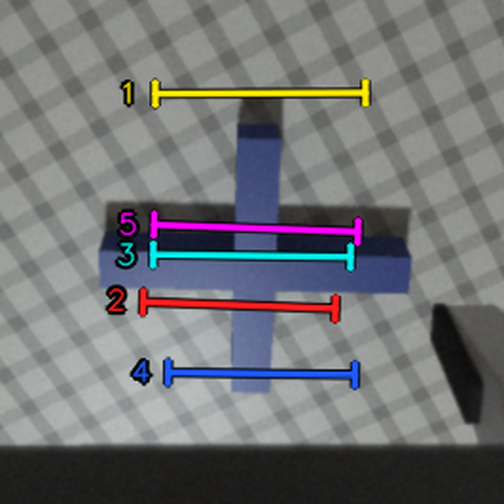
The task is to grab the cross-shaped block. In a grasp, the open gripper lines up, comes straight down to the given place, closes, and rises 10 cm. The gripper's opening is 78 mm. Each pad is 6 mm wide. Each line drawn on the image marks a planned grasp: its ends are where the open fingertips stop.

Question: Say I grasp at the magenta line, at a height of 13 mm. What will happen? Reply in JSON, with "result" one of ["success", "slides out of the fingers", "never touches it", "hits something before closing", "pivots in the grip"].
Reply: {"result": "success"}
